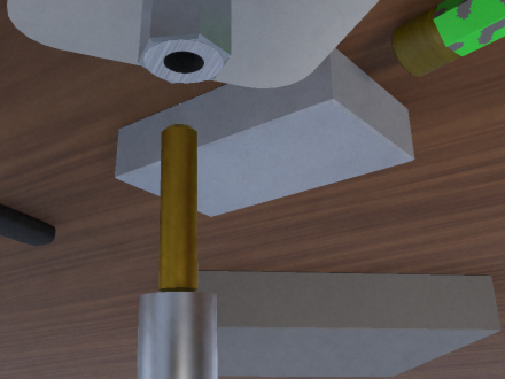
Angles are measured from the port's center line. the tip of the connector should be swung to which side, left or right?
right
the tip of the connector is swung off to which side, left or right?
left
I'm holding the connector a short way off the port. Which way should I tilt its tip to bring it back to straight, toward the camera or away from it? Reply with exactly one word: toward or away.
away
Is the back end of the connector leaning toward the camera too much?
No
